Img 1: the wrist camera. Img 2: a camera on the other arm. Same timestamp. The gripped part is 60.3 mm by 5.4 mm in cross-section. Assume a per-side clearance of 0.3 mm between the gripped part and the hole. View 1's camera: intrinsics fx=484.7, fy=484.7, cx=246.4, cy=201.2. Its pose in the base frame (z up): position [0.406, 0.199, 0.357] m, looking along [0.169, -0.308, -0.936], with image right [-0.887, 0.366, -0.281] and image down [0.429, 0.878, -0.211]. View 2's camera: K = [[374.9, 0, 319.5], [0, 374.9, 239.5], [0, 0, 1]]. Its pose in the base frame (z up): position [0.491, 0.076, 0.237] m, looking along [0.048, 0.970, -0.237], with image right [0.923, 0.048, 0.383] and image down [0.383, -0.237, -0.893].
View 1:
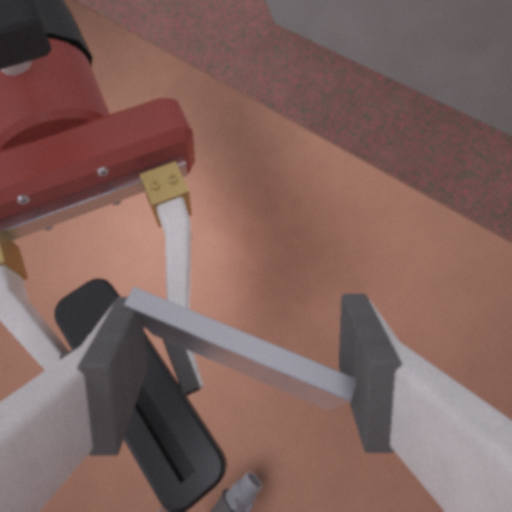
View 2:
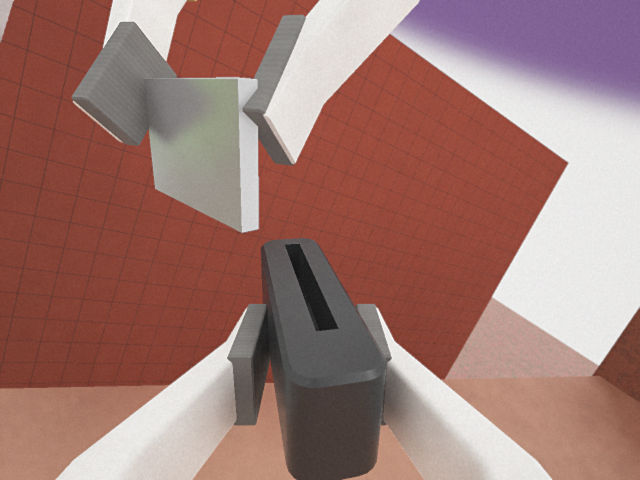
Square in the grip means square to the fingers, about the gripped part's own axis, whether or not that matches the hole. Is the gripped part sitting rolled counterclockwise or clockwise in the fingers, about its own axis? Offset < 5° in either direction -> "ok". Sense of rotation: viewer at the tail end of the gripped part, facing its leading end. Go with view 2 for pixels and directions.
Clockwise
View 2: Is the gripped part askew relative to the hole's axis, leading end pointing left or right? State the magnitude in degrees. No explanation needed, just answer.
1.8° left
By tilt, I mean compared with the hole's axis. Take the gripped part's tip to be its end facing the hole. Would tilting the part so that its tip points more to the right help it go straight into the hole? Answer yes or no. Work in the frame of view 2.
yes
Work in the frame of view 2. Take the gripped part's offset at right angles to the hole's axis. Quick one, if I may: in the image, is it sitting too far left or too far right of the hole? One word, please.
left
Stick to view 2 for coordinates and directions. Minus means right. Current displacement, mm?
33 mm
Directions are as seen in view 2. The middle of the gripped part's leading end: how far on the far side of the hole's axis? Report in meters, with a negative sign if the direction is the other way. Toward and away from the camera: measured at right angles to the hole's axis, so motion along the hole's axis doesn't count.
+0.014
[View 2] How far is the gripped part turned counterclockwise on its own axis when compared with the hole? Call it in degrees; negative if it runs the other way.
+30.6
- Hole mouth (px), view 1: [139, 397]
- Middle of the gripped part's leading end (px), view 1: [240, 363]
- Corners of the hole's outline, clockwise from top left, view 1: [89, 331], [103, 322], [196, 471], [180, 484]
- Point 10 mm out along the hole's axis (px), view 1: [133, 394]
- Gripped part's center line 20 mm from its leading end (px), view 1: [238, 353]
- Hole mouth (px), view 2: [305, 277]
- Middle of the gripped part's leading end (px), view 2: [199, 206]
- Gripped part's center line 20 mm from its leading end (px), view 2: [194, 143]
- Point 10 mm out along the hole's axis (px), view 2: [306, 249]
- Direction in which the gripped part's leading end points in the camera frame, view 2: [-0.05, 0.94, 0.35]
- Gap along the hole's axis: 0.022 m
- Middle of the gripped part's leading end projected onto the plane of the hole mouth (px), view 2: [205, 266]
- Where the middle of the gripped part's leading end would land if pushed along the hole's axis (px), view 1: [240, 373]
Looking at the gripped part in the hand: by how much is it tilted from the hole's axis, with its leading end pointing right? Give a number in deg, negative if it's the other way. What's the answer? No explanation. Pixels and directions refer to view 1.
+1.5
